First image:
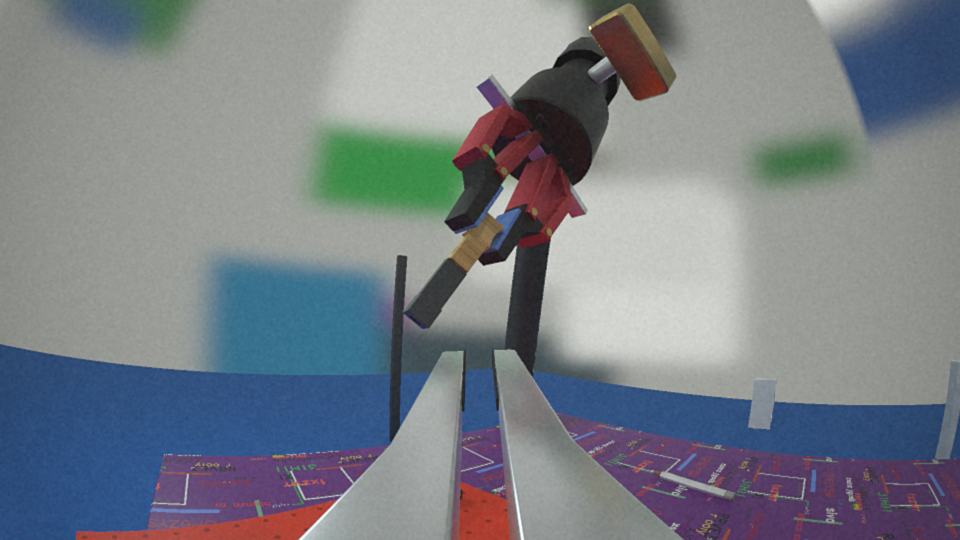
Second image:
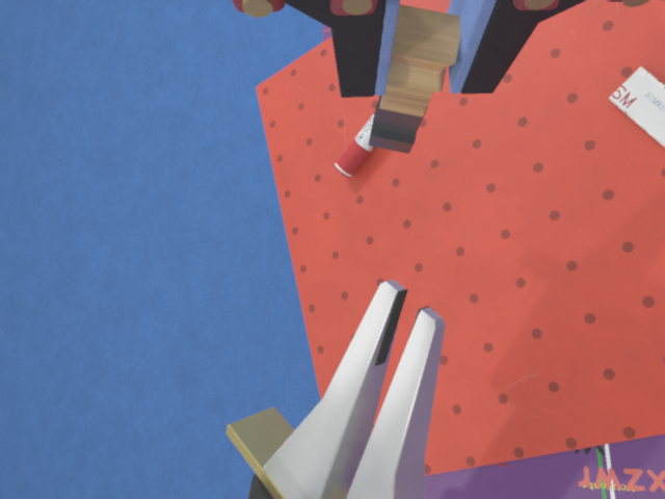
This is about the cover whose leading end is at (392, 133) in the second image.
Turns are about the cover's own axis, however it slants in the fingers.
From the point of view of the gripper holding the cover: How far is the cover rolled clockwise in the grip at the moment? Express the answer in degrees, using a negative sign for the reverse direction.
13

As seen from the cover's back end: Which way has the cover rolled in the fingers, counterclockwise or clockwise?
clockwise
